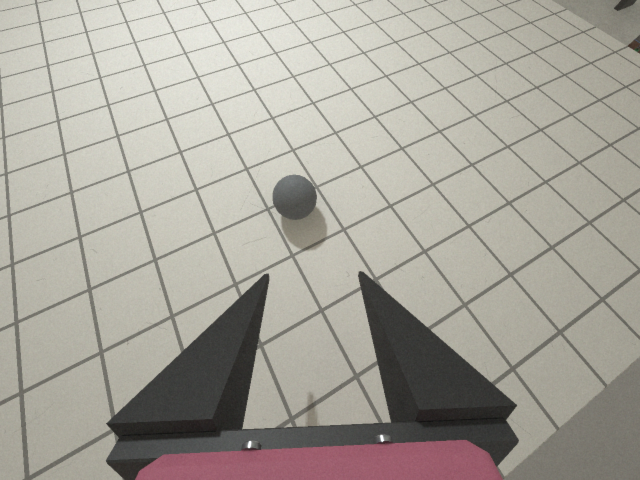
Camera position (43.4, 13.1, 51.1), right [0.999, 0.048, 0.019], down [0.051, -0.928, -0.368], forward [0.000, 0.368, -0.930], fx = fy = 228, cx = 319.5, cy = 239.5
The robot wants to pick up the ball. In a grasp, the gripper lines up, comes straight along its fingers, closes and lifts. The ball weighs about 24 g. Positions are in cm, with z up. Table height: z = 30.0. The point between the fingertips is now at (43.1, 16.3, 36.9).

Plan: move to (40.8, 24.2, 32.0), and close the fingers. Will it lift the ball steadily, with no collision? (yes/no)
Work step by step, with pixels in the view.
Open fingertips: (265, 204) and (324, 203)
Their height above the table: 2.0 cm
Way in: clear.
The fingers overlap it by 1.7 cm from their tips.
Width at the pads: 4.0 cm
Once gripped, the pads press on it about 10° from head-on.
Weight: about 24 g
Center of mass: (294, 197)
The pads can hold that.
Answer: yes

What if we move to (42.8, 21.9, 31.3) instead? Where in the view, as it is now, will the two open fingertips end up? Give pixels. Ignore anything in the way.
(284, 230) and (343, 229)
